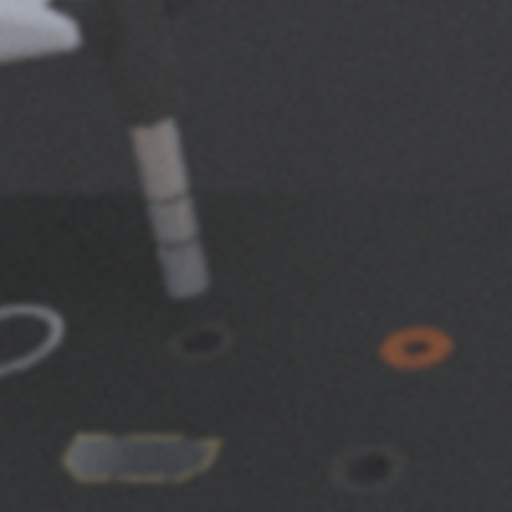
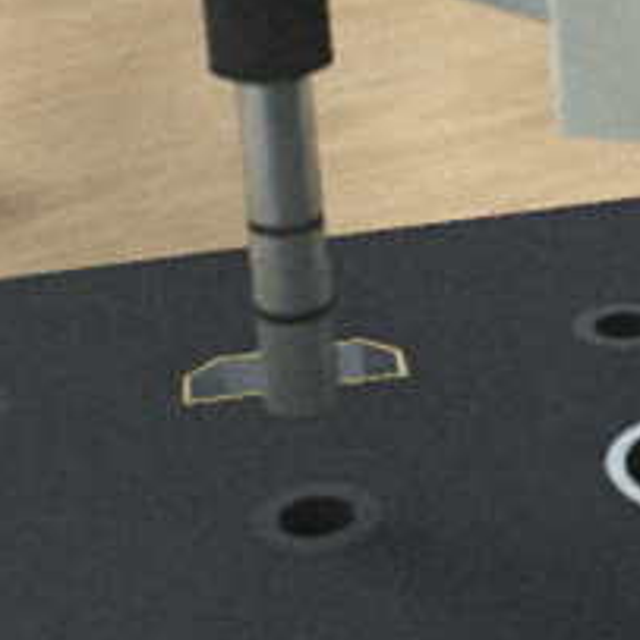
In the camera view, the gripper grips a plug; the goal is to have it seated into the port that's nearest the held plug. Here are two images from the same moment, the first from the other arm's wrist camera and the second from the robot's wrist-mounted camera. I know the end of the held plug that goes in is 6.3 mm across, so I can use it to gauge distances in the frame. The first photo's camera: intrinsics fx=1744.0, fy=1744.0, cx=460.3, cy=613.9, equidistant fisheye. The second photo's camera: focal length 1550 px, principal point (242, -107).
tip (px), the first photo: (189, 291)
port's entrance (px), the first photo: (200, 342)
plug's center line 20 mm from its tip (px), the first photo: (163, 174)
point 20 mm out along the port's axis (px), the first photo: (176, 232)
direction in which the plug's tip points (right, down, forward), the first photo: [0.11, 0.77, 0.63]
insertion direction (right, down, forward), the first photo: [0.10, 0.73, 0.67]
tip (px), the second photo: (303, 409)
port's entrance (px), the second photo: (316, 516)
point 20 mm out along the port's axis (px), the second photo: (288, 290)
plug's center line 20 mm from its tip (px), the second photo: (282, 181)
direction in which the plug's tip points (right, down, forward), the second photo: [0.09, 0.98, 0.17]
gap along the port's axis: 9.6 mm
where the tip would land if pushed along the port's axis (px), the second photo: (316, 516)
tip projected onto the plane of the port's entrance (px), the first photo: (200, 342)
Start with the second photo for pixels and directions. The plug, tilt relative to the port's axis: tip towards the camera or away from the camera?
away
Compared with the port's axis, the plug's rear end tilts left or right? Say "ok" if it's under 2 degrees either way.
ok
